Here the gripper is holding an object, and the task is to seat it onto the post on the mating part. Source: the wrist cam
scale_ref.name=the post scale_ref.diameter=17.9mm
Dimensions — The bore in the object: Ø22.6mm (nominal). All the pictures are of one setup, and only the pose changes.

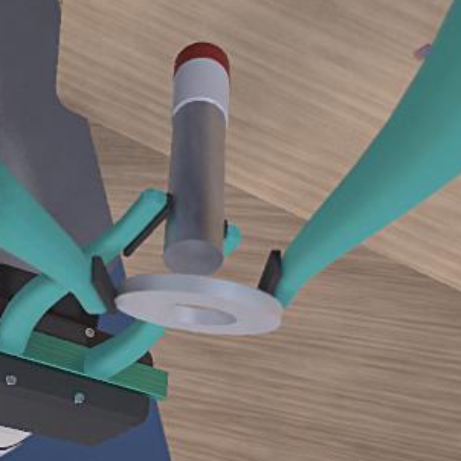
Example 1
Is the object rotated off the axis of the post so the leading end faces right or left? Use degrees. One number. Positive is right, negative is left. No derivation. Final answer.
6
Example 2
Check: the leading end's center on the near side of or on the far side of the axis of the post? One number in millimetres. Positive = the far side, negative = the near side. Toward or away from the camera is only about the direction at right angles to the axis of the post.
-3.0

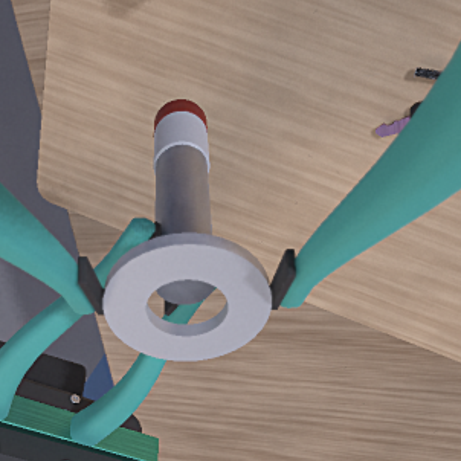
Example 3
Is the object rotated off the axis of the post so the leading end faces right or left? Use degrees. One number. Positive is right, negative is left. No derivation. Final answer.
0
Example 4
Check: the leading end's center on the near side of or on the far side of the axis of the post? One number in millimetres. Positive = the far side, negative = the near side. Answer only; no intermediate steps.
-1.2

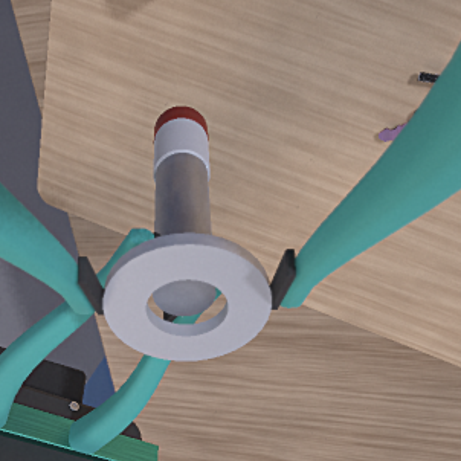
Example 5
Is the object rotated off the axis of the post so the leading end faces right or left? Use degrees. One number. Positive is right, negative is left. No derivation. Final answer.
0
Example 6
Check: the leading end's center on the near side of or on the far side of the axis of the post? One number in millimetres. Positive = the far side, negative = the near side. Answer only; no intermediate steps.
-1.5

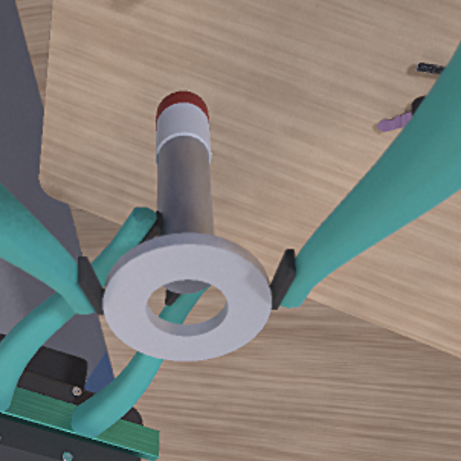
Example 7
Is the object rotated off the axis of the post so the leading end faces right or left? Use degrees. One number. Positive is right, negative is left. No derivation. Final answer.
0
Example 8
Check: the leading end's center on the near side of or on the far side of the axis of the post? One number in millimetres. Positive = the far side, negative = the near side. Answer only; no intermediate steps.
0.0

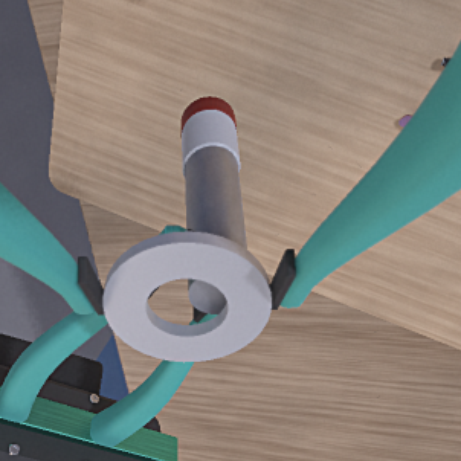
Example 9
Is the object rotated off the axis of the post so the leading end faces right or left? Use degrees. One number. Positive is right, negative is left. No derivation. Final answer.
2
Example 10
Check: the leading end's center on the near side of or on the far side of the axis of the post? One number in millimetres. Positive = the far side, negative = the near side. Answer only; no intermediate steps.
-0.9

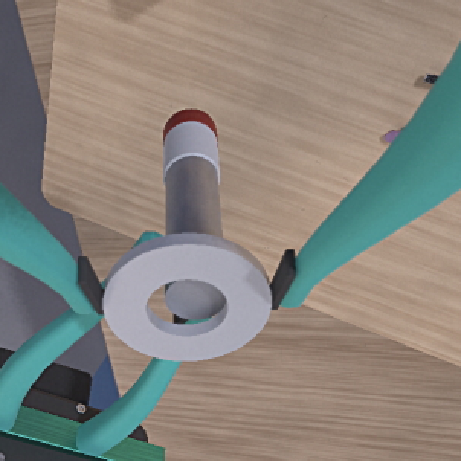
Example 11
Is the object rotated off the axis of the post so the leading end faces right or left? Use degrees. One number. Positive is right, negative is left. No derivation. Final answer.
0
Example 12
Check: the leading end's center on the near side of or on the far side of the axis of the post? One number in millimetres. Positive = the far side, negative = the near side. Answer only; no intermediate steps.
-2.2

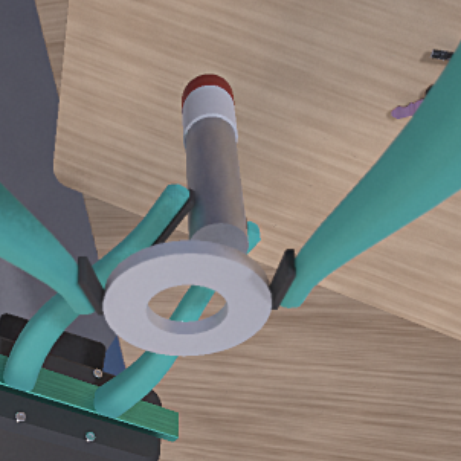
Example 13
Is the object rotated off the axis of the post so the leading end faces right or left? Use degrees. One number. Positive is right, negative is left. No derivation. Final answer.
0

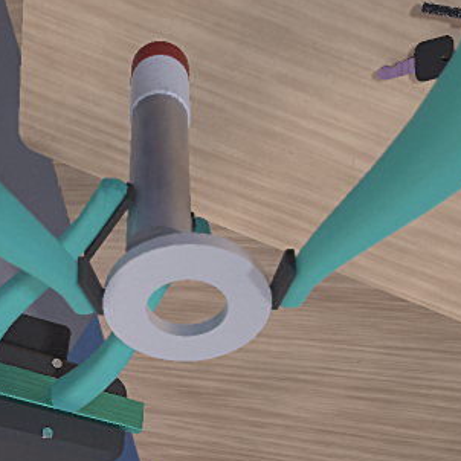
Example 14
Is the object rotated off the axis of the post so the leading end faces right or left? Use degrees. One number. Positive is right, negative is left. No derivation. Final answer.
0
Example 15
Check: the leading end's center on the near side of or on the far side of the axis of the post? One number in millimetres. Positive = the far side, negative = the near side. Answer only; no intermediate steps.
11.9
